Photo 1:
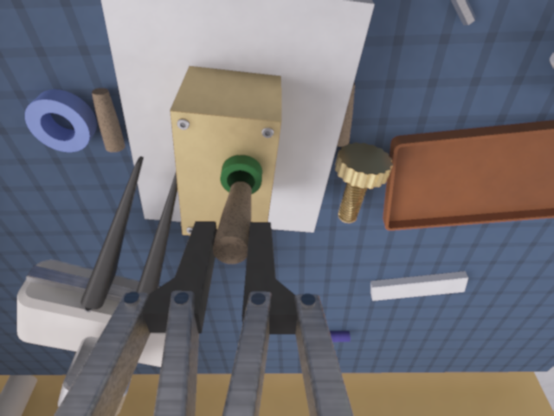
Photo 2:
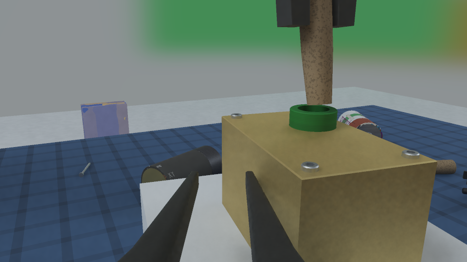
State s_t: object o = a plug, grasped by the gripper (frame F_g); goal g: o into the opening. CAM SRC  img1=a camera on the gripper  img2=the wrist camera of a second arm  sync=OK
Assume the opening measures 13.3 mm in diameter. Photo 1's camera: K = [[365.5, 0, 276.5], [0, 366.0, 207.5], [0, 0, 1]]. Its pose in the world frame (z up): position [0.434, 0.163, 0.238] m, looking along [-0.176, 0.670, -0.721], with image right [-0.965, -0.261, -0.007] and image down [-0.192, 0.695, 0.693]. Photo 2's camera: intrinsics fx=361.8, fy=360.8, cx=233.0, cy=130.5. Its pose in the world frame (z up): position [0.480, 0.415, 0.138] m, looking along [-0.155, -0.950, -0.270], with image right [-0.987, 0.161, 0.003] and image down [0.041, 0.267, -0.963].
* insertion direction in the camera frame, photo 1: [0.01, -0.69, 0.72]
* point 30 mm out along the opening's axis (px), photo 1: [235, 228]
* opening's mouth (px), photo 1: [240, 181]
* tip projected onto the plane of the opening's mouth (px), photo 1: [241, 187]

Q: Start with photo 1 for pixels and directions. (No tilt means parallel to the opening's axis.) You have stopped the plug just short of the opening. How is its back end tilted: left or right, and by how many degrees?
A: Left, 2°

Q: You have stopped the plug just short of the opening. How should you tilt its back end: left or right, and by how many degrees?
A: Right, 2°

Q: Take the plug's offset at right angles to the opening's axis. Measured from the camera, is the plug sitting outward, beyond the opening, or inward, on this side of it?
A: Outward
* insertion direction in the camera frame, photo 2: [0.00, 0.96, 0.27]
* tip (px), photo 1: [241, 191]
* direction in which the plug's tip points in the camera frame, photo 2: [0.07, 0.99, 0.11]
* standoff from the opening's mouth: 3 mm
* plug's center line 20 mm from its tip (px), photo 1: [236, 215]
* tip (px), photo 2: [319, 104]
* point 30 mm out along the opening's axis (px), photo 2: [318, 34]
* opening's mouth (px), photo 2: [313, 108]
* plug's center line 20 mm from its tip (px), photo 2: [317, 54]

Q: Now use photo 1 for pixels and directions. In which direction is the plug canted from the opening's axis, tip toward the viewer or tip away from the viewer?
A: away

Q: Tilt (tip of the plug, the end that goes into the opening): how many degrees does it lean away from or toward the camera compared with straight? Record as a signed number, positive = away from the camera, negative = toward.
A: 10°
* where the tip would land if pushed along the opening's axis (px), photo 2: [319, 110]

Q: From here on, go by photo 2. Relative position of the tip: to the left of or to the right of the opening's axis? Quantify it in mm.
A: 2 mm right

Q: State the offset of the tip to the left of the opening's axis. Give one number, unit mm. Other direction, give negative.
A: -2
